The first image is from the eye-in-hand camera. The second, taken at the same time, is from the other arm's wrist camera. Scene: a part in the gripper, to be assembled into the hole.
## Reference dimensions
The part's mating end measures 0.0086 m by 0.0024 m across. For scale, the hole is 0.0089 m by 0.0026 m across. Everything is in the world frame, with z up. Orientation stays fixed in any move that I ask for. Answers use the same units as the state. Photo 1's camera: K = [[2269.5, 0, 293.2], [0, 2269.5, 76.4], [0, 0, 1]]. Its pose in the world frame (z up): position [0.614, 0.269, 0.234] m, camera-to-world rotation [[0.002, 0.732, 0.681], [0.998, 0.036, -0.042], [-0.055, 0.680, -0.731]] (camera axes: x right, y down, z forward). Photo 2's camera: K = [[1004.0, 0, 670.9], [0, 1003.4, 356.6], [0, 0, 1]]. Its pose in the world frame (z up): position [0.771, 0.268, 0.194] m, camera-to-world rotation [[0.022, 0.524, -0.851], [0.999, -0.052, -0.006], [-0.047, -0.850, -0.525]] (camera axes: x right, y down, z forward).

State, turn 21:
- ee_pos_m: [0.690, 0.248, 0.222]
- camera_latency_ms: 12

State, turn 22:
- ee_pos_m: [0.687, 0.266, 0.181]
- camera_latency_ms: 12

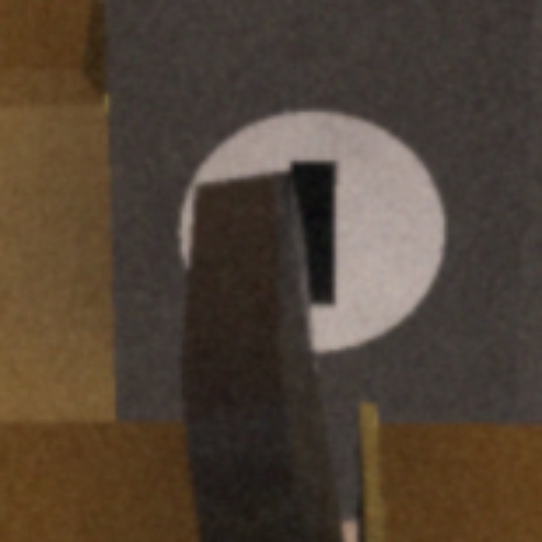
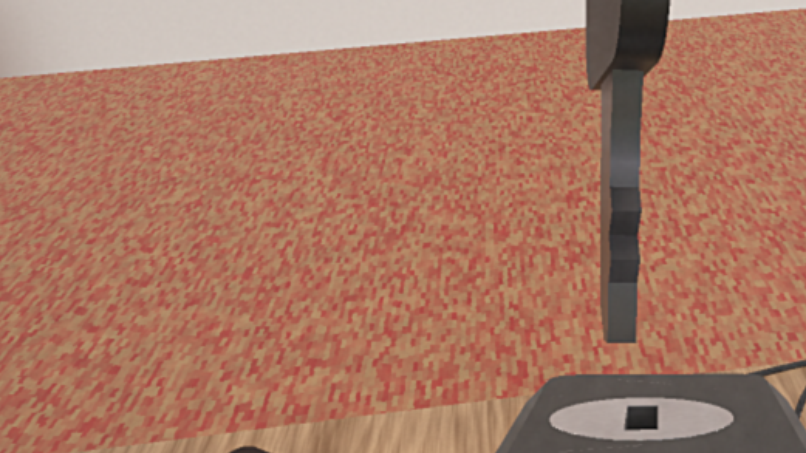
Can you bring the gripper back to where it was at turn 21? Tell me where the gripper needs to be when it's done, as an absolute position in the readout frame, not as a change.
[0.690, 0.248, 0.222]
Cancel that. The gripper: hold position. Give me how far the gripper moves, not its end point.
[0.000, 0.000, 0.000]
